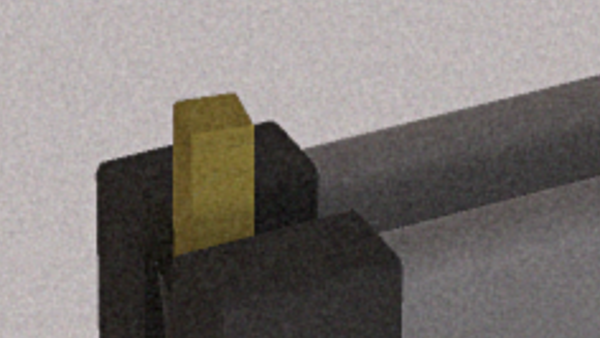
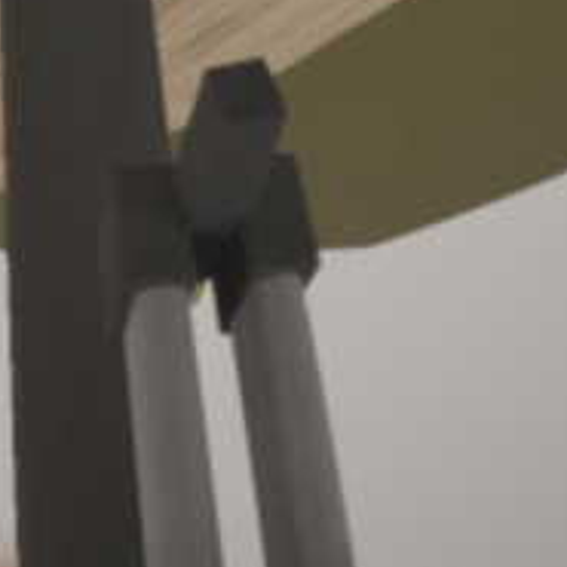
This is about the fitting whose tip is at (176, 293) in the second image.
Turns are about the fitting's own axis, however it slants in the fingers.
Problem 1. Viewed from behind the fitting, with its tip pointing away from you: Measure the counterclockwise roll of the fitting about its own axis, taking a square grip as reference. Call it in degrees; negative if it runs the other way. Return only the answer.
9
